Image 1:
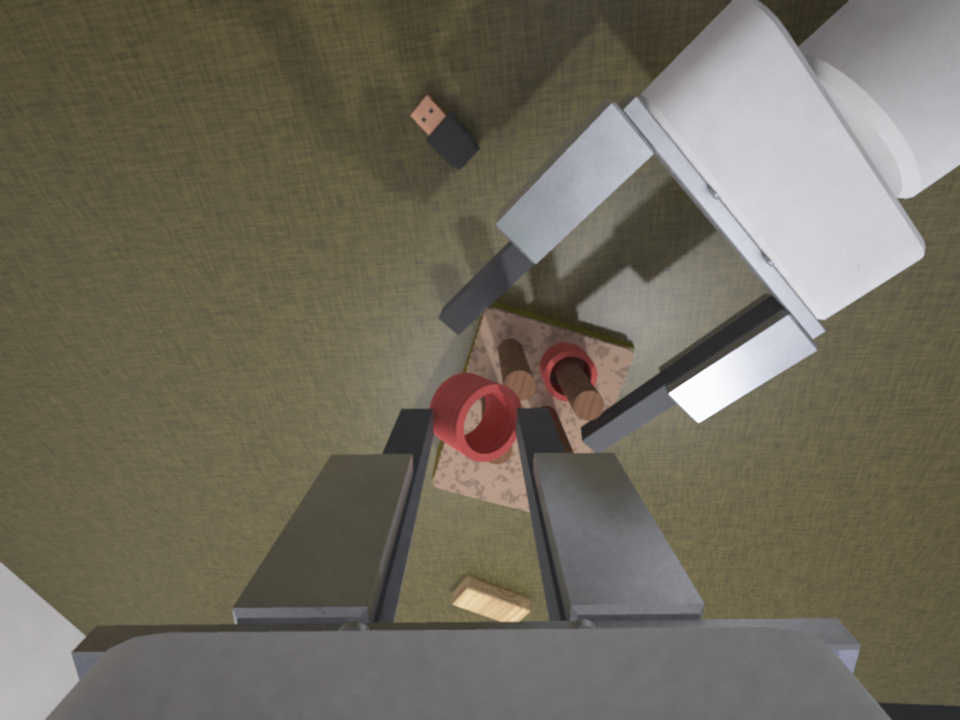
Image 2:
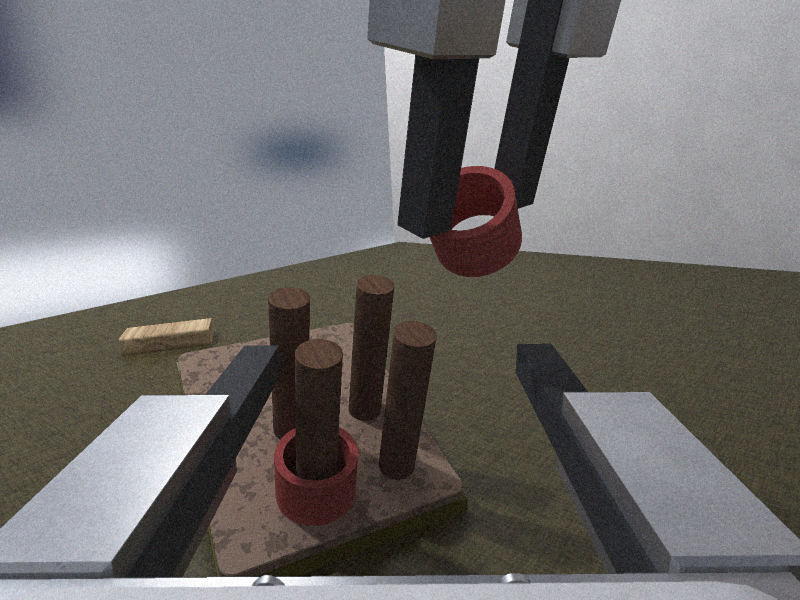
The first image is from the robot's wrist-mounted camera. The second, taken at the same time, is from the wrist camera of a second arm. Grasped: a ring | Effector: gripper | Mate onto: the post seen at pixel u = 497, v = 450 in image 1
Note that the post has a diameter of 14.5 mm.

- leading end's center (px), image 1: (461, 408)
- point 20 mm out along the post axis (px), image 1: (499, 471)
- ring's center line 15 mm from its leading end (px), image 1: (482, 419)
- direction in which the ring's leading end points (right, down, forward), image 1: [-0.56, -0.20, 0.80]
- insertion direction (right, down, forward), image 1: [-0.01, -0.28, 0.96]
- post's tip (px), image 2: (375, 284)
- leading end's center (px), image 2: (478, 241)
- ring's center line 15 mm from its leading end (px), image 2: (469, 212)
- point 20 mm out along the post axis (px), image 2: (379, 236)
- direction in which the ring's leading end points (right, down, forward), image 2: [0.29, 0.53, 0.80]
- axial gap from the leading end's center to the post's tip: 27.7 mm
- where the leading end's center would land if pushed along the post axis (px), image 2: (464, 310)
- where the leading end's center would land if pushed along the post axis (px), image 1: (463, 386)
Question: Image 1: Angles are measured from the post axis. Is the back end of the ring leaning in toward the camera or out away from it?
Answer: toward
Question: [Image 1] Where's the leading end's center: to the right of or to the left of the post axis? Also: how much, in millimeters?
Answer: 15.2 mm left
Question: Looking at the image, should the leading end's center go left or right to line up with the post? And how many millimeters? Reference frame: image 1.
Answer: 15.2 mm right
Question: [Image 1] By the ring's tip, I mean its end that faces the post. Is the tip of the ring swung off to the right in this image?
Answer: No.
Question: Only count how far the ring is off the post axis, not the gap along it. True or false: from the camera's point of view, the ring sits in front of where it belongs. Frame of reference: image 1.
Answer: True
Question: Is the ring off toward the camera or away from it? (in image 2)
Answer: toward
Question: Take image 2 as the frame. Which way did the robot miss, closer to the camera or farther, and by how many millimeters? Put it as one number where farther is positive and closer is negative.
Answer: -9.6 mm
